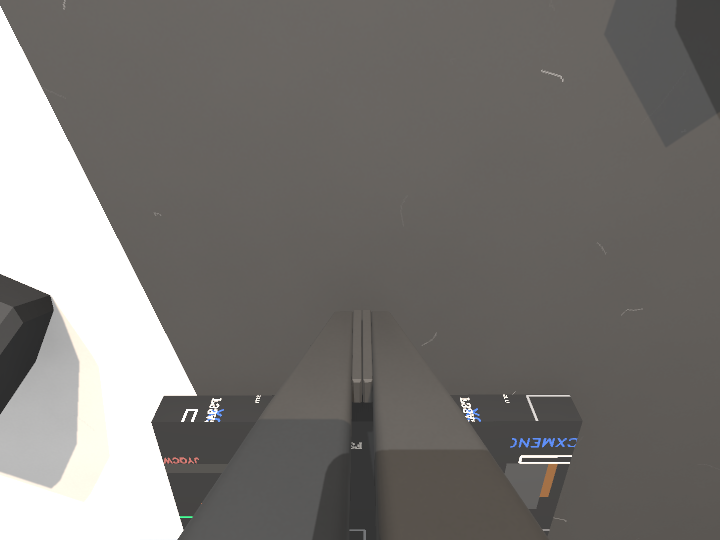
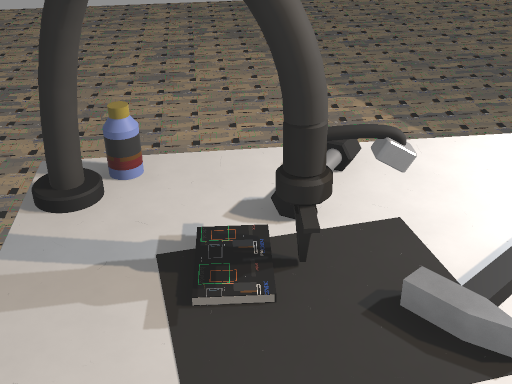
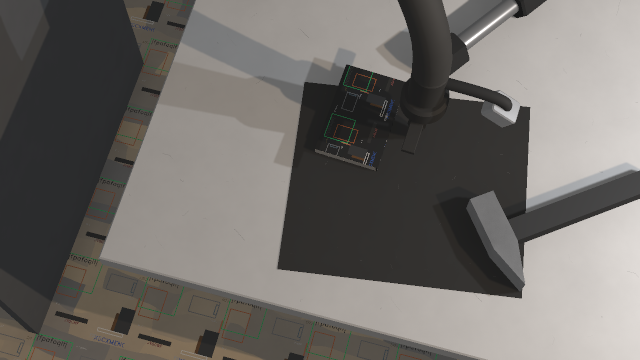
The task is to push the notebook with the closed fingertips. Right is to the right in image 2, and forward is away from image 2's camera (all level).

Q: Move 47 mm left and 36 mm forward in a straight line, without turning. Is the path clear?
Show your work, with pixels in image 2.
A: Path of the gripper's tip: [302, 258] to [258, 240]
Height above the table: 5 mm to 5 mm
After 39 mm, a finger hits the notebook at [269, 241].
Answer: No
